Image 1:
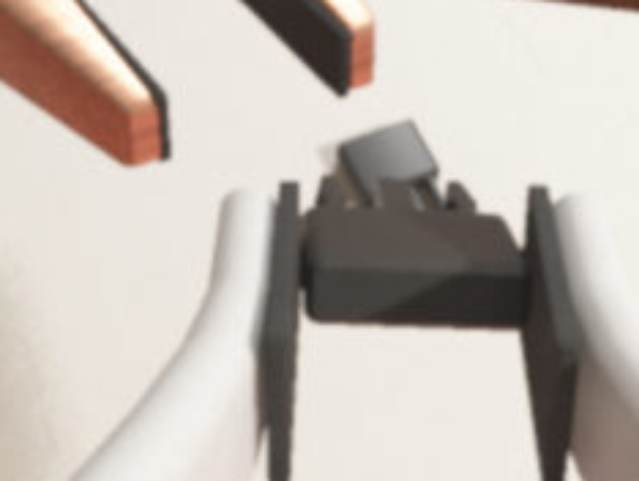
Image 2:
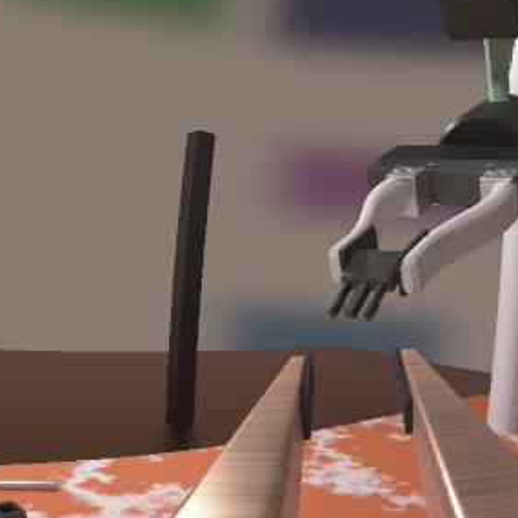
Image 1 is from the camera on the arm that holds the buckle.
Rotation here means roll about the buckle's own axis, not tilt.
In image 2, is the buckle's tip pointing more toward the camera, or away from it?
toward
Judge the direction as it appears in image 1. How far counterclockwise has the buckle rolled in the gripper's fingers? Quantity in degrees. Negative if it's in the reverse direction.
-3
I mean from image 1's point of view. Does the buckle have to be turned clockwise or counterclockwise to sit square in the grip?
counterclockwise
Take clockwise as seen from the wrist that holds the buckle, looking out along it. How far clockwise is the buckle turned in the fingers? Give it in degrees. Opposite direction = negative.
3
